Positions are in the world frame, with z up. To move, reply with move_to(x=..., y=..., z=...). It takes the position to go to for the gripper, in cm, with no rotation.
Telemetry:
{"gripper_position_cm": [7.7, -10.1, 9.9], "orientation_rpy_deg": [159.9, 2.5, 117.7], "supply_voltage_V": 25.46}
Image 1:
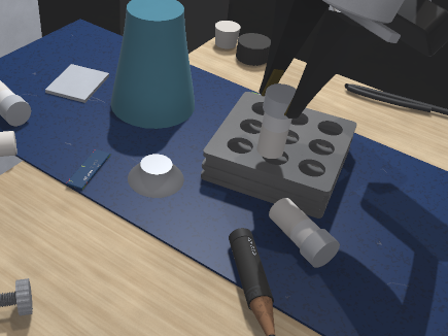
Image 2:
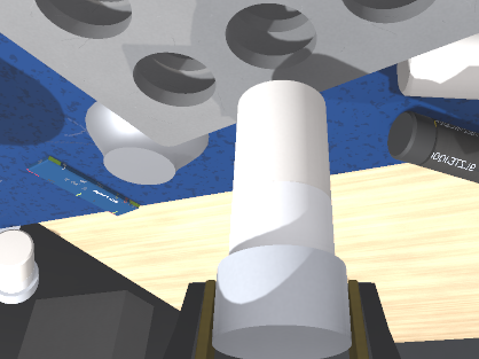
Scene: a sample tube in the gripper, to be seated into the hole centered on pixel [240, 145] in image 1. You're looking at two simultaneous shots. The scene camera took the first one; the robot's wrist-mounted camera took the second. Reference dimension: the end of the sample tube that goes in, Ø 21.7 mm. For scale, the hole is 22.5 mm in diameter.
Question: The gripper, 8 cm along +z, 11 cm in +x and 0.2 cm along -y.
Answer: move_to(x=18.7, y=-10.3, z=17.9)
